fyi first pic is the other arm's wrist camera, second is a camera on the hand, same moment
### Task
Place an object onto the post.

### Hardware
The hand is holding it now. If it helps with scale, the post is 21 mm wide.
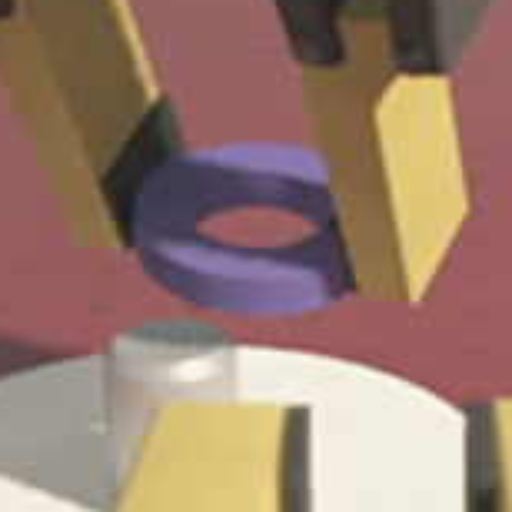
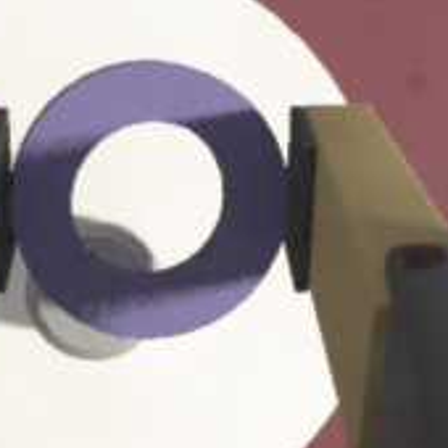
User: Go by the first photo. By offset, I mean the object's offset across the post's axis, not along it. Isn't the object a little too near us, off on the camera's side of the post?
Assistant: No

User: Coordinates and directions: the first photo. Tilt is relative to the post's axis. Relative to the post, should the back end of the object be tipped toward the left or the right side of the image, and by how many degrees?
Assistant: Toward the left side, 2 degrees

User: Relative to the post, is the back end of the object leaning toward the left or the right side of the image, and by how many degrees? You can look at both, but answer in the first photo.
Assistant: Toward the right side, 2 degrees

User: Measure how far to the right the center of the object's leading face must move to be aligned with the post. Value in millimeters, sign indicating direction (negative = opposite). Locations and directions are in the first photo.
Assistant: -14.2

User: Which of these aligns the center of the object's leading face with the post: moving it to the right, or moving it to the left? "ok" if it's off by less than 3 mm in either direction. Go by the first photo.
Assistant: Left

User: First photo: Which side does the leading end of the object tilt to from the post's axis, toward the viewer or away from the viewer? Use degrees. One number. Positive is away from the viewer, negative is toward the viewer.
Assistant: +12

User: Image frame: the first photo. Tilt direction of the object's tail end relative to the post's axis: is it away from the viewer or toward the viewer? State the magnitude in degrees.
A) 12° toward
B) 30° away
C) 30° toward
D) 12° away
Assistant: A

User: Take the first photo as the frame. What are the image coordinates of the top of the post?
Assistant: (169, 340)

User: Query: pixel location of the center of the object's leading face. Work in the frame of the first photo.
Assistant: (257, 245)

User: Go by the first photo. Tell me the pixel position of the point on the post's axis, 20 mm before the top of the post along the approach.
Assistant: (162, 217)

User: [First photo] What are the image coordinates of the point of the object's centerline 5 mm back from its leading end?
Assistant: (257, 218)

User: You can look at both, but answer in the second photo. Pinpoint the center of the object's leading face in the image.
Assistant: (146, 195)

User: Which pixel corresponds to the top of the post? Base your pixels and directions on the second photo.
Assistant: (93, 293)

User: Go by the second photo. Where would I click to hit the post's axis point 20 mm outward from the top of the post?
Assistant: (86, 305)

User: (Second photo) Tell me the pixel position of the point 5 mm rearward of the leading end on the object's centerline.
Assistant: (151, 201)

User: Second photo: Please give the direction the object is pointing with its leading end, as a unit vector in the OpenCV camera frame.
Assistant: [-0.12, -0.12, 0.98]

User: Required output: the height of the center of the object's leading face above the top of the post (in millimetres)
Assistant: 11.6

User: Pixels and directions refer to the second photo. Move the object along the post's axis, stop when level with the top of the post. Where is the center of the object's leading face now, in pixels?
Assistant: (146, 195)

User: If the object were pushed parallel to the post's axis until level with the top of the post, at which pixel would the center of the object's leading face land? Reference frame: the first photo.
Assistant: (259, 314)

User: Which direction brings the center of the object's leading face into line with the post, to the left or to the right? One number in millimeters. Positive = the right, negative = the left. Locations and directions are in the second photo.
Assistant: -7.8

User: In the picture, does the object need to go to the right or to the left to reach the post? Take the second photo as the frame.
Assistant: It needs to go to the left.
